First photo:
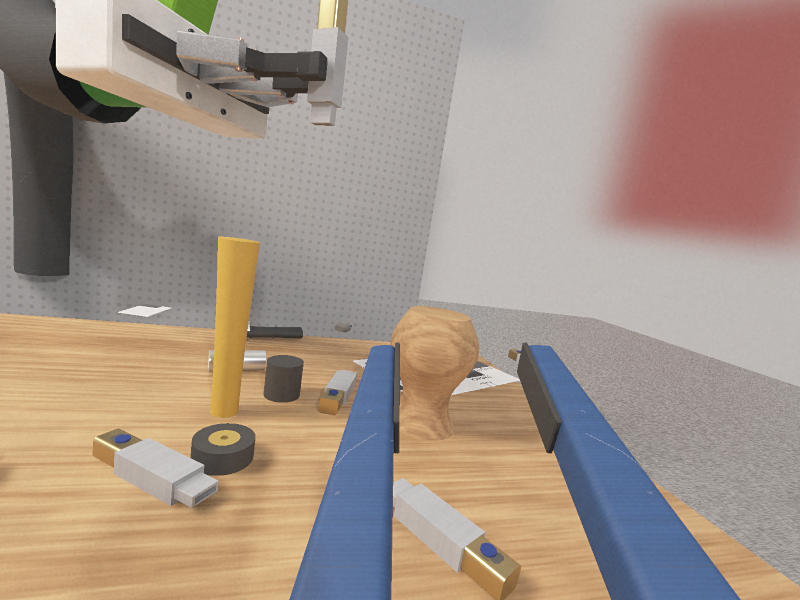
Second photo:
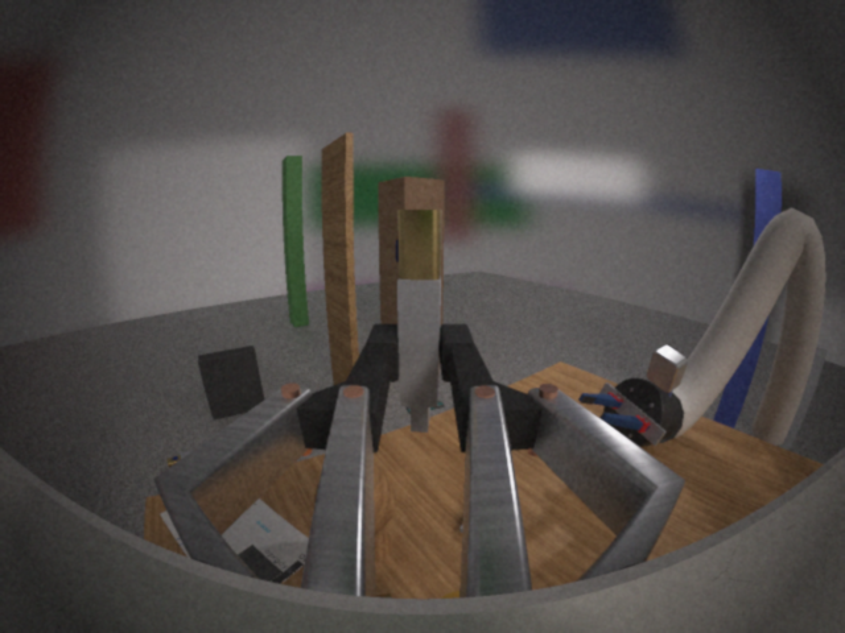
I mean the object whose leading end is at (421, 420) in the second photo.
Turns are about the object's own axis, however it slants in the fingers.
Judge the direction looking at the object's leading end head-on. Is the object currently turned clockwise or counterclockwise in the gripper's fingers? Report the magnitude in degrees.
Counterclockwise, 4.5 deg
